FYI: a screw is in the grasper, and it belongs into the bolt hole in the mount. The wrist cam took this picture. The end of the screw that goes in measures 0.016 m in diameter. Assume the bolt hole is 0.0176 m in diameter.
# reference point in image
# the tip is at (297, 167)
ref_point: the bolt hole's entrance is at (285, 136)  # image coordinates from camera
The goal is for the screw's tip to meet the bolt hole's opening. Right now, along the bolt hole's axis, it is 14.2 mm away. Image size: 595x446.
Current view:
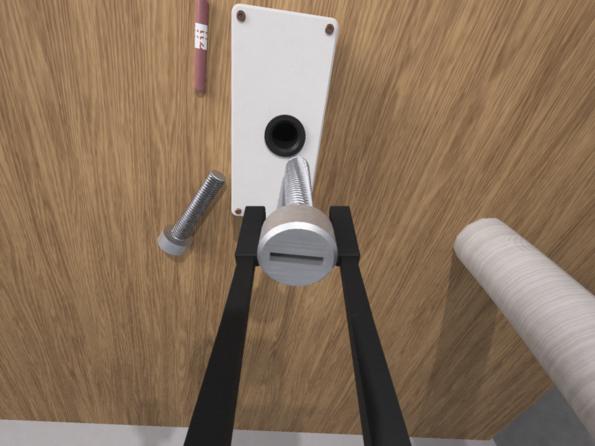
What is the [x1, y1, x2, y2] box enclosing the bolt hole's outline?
[272, 123, 298, 149]
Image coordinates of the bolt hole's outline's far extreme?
(286, 149)
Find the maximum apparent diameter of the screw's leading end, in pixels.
22 px
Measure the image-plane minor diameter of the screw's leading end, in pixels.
21 px
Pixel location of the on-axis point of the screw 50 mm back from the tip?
(297, 202)
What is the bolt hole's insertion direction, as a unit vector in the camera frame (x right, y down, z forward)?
[-0.05, -0.52, 0.85]
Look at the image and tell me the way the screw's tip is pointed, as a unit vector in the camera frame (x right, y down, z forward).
[0.00, -0.52, 0.85]
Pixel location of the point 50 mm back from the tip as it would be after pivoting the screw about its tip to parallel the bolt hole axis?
(302, 202)
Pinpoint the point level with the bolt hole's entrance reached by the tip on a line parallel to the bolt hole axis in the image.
(296, 160)
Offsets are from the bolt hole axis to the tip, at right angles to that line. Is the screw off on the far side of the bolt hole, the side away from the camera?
Yes
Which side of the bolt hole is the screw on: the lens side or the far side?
the far side
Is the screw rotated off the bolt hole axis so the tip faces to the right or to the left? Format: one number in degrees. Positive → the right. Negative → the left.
3
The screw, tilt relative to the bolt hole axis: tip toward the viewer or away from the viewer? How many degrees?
0°
